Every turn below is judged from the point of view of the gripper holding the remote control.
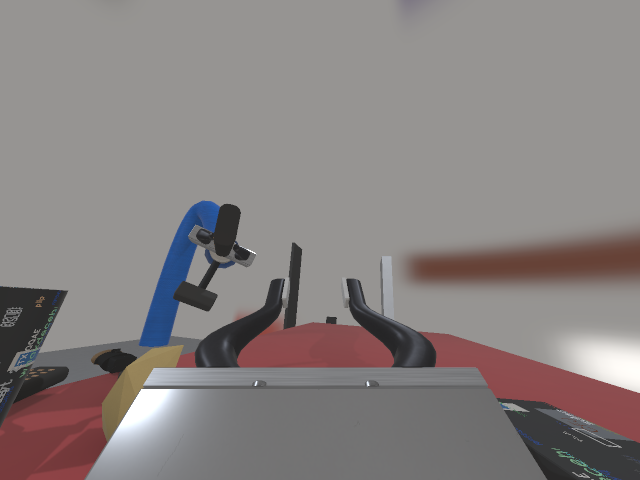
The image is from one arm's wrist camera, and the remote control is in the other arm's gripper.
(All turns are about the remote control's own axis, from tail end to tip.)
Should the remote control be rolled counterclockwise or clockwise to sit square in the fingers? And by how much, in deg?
counterclockwise, 18°
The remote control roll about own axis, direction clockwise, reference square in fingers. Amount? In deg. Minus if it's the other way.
18
